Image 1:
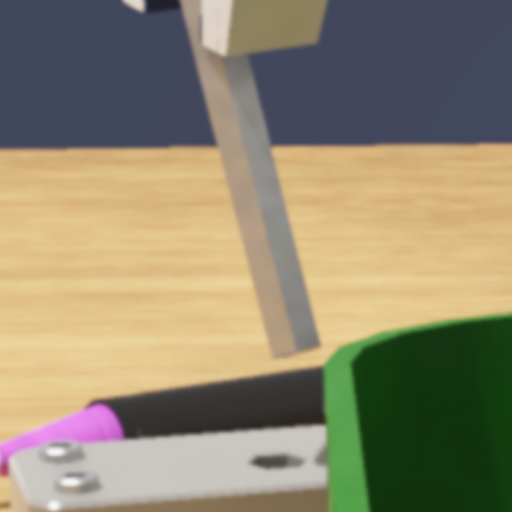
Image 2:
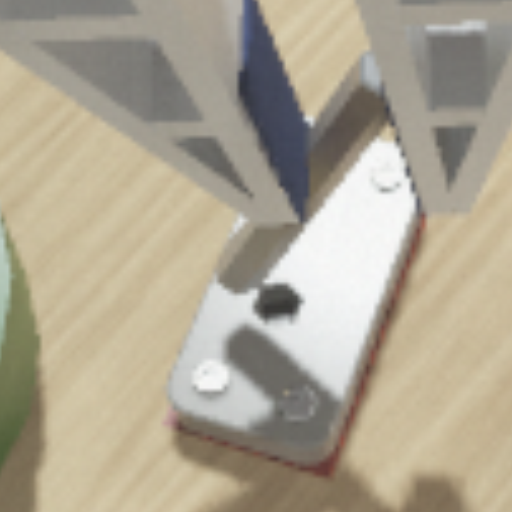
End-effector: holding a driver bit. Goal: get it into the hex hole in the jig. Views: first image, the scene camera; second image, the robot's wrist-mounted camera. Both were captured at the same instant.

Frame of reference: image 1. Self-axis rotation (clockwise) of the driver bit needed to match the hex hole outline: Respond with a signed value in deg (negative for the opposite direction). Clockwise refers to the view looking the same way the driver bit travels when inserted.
+19
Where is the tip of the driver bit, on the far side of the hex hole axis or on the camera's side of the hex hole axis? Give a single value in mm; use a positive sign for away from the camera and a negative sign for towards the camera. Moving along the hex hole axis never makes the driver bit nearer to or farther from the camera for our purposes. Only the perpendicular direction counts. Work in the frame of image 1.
-3.4
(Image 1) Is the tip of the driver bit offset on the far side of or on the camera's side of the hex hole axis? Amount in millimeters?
3.4 mm to the camera's side
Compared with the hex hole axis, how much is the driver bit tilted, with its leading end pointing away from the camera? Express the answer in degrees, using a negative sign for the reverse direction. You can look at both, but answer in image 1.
-15
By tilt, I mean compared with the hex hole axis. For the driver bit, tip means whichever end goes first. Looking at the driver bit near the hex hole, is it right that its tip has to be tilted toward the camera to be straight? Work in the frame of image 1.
No
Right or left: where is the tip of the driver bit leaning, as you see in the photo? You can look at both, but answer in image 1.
right
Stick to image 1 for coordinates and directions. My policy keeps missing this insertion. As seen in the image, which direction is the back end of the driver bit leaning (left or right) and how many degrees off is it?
Left, 13 degrees
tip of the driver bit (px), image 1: (297,354)
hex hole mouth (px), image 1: (277,460)
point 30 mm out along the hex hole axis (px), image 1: (274,200)
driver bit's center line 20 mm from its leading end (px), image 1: (252,179)
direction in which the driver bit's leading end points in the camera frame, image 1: [0.24, 0.97, 0.02]
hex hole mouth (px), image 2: (277,304)
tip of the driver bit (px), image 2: (237,274)
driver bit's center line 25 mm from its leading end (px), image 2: (296,195)
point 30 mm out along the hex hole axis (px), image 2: (261,227)
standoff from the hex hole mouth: 13.3 mm
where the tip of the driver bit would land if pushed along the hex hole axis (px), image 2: (246,306)
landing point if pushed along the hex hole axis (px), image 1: (298,468)
